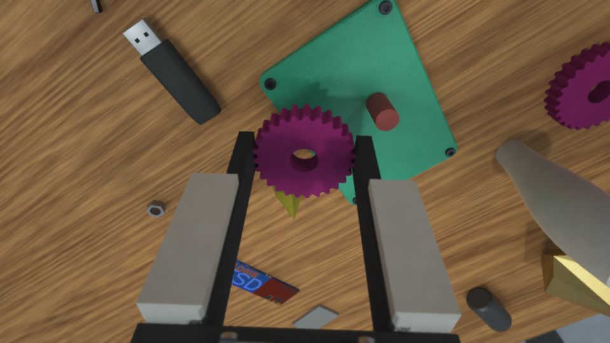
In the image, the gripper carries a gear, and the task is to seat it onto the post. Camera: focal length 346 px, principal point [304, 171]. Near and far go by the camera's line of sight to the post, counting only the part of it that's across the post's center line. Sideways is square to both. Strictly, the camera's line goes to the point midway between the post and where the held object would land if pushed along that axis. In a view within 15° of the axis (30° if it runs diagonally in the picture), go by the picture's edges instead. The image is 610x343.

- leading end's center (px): [304, 147]
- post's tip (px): [387, 120]
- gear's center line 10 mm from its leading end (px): [304, 160]
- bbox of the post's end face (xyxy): [375, 109, 399, 131]
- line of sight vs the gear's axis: 35.5 degrees
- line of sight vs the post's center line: 33.4 degrees
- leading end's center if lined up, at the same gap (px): [390, 126]
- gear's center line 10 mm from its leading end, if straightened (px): [306, 159]
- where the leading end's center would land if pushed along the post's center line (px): [303, 141]

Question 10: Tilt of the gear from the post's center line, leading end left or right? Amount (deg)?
right, 7.2 degrees

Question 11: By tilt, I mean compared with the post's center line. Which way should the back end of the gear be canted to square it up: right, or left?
It should be canted right.

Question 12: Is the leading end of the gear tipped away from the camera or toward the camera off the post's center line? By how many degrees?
toward, 0.4 degrees
